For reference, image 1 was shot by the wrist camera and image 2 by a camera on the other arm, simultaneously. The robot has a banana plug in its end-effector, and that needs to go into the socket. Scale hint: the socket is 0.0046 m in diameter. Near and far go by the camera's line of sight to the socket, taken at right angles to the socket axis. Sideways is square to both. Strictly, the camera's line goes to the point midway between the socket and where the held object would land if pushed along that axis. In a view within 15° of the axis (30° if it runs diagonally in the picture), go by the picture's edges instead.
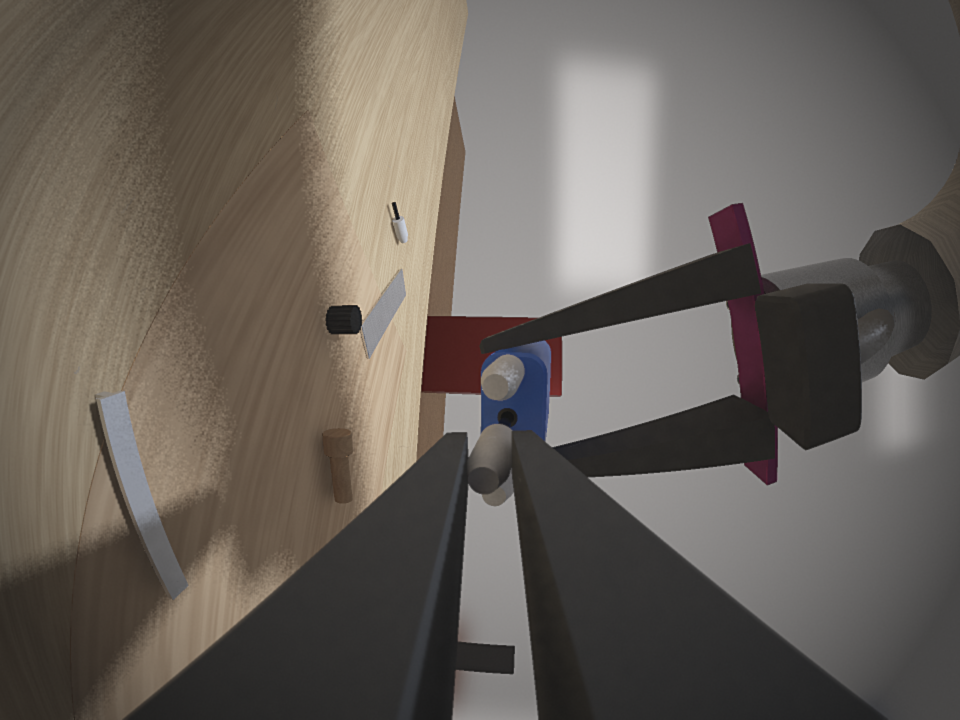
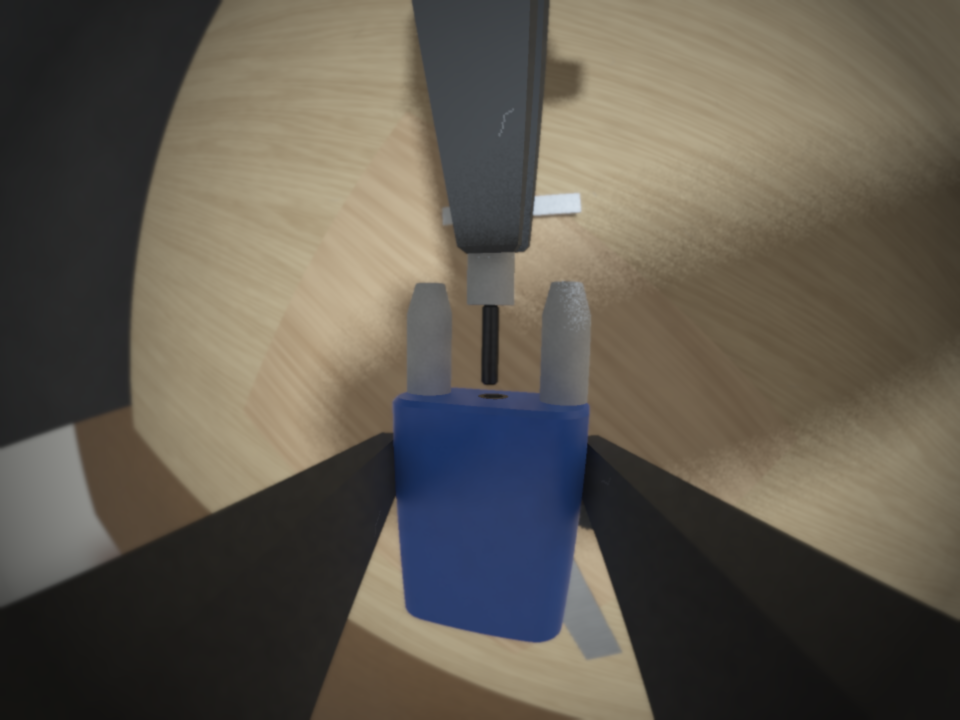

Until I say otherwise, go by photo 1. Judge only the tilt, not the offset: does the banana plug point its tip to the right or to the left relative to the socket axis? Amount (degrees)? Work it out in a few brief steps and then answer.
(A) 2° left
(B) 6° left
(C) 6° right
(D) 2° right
Tip at (505, 422)
30 mm back along its center line: (492, 457)
If it were straight, that would be at (488, 457)
The difference has a component of 3.3 px to the right
At about 3.95 px/mm, that's 3.3 / 3.95 = 0.8 mm
Its rear end leans asin(0.8 / 30) = 2° that way, so its tip points to the left
Answer: A
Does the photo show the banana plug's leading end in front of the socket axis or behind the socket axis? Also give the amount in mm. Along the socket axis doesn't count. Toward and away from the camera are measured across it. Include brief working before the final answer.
Photo 1: tip at (505, 422), socket at (507, 417)
Photo 2: tip at (489, 384), socket at (493, 396)
Let g be the gap along the axis, d the offset away from photo 1's camera, and s the offset to the right in photo 1
s ≈ 0.0 mm
In photo 1 it looks 1.9 mm out along the axis: 0.31 g + 0.95 d = 1.9
In photo 2 it looks 2.7 mm out along the axis: 0.98 g + 0.11 d - 0.15 s = 2.7
Solving: g = 2.6 mm, d = 1.1 mm
Answer: Behind, 1.1 mm
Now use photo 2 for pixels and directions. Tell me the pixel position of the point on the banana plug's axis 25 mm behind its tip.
(490, 273)
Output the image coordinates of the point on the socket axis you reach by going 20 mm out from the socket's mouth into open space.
(495, 307)
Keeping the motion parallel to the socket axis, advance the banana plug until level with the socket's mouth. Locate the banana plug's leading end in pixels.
(489, 395)
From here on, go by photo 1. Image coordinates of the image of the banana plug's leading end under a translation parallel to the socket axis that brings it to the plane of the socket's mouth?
(506, 420)
